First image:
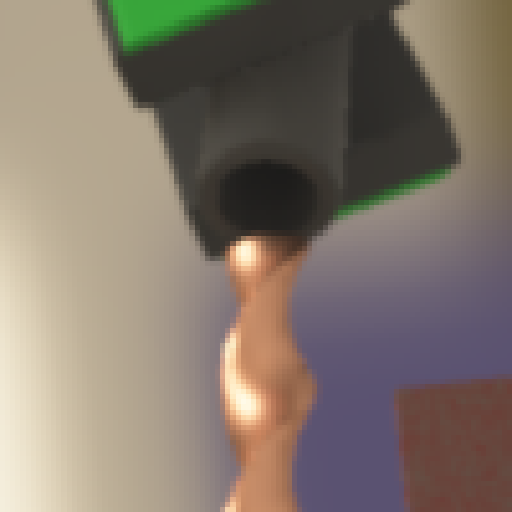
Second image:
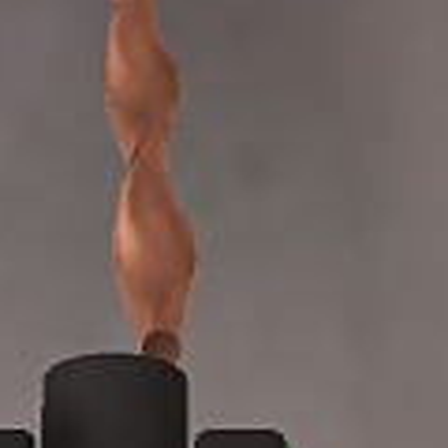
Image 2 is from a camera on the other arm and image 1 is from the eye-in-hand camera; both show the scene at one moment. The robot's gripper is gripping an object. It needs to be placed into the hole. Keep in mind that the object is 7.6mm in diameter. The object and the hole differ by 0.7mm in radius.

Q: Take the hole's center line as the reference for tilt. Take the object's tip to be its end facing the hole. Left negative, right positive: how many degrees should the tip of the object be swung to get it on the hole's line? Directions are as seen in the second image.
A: -3.0°
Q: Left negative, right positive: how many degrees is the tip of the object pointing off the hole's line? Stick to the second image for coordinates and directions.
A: 3.0°
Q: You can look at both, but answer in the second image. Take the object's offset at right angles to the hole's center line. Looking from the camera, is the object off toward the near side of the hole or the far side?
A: Near side
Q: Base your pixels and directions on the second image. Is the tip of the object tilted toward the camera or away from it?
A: toward
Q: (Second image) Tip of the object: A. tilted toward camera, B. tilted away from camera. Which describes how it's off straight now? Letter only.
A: A
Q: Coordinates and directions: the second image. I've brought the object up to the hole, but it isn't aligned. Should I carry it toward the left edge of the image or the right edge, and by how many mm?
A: The left edge, 4.0 mm
